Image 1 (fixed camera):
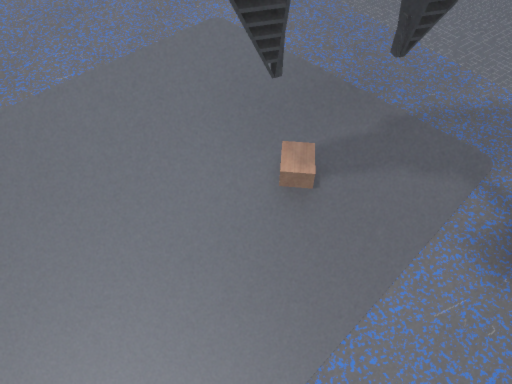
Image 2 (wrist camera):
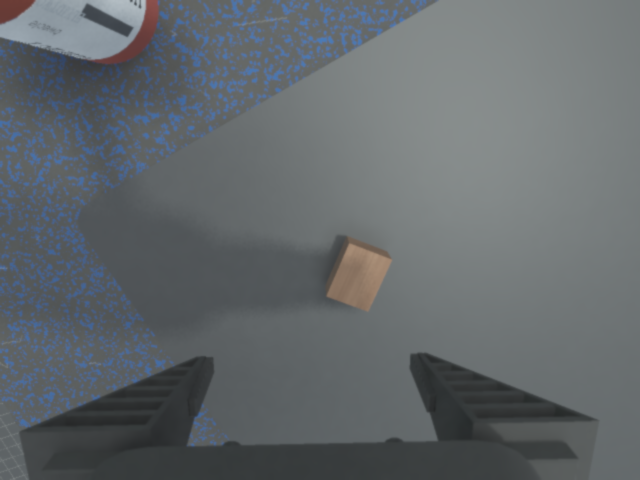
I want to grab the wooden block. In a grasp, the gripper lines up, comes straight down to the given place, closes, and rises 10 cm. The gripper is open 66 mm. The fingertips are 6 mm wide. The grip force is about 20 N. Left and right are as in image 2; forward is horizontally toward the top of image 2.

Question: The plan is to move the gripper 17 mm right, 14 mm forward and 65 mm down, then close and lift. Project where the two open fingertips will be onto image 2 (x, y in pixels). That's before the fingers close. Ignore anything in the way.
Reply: [277, 264] and [416, 262]

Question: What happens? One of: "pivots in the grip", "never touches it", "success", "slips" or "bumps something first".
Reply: success
